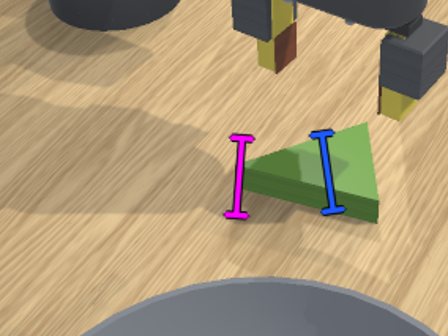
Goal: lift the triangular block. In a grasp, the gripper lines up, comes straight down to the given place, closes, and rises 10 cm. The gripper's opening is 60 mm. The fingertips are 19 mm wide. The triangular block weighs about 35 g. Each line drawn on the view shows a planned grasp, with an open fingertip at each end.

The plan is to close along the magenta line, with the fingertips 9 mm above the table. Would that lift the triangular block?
Yes
